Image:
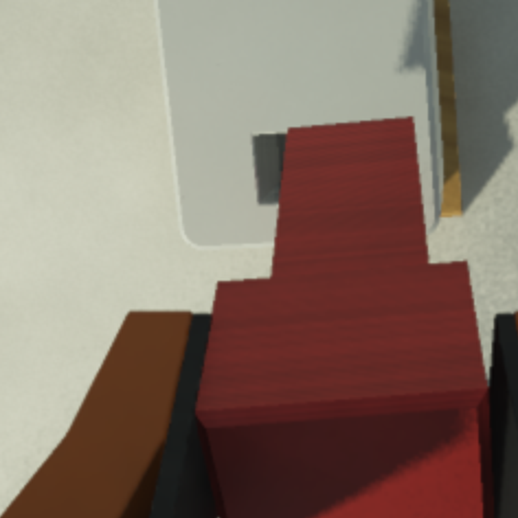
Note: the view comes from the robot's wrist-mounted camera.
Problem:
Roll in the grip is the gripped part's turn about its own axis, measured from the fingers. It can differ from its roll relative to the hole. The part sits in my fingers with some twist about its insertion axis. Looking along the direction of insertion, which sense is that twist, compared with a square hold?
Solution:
Counterclockwise

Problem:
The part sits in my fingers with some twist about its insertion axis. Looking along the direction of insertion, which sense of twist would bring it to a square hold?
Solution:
Clockwise

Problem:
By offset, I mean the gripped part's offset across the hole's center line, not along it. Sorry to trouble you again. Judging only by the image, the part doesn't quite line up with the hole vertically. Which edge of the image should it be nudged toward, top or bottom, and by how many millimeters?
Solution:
Bottom, 4.3 mm

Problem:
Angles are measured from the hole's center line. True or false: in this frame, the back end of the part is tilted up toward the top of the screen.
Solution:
False

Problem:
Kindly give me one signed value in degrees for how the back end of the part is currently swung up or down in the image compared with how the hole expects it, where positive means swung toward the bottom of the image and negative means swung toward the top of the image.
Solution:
+20°

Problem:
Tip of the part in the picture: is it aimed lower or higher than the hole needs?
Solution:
higher

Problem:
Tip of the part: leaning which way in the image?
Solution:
Left

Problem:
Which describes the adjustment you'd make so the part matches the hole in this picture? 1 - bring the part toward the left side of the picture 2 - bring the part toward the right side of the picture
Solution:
1
